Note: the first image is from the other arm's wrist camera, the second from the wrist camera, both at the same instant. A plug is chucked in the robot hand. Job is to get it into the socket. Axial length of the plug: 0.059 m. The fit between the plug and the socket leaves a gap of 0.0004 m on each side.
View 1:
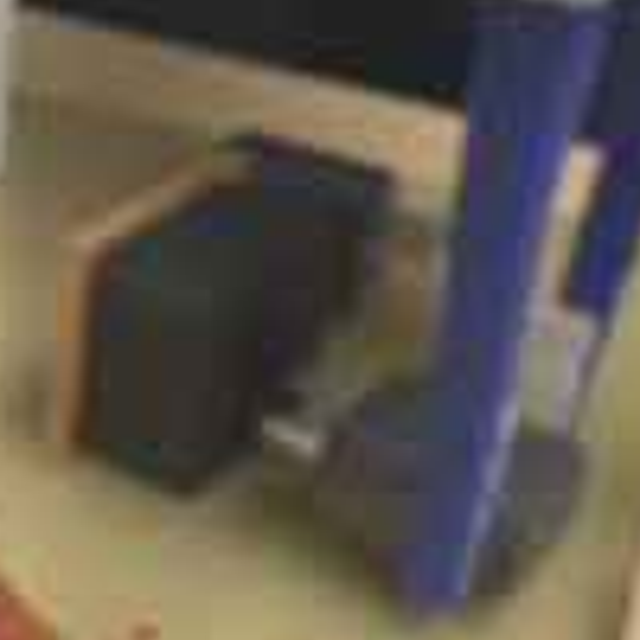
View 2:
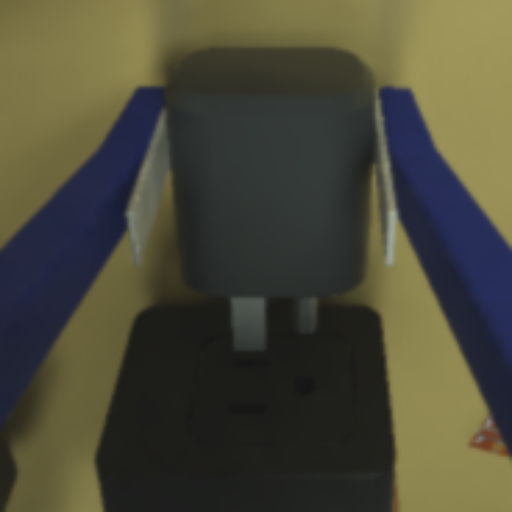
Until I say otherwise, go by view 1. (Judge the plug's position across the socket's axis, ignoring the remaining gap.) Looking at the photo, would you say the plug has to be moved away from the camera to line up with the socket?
No
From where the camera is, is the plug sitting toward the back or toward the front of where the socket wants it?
back
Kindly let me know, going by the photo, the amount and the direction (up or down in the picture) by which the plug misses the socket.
Down, 7.5 mm
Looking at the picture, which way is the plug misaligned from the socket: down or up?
Down
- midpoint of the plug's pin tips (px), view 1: (279, 411)
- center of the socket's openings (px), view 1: (255, 361)
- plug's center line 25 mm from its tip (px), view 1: (390, 458)
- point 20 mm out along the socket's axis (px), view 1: (343, 397)
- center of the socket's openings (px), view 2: (274, 385)
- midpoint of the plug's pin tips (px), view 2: (276, 327)
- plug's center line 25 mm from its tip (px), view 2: (274, 228)
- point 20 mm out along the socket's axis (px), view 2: (272, 308)
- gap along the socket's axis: 7.3 mm
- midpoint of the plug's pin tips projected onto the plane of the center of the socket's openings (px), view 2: (277, 354)
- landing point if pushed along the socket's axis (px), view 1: (248, 398)
